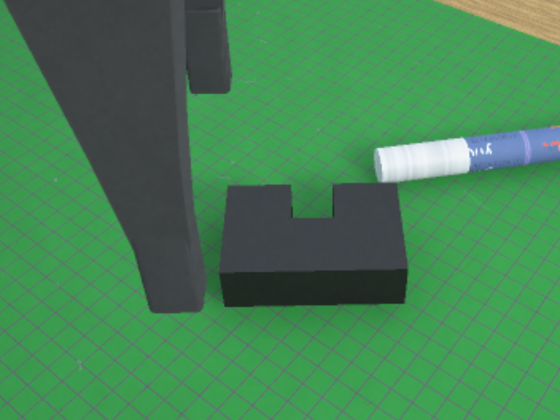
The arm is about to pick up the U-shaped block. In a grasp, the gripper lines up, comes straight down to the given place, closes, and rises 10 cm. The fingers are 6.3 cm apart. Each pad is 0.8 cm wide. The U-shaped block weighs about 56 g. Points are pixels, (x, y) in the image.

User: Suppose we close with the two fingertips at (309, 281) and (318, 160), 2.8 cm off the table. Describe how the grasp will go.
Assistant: The fingers miss it, and close on air.
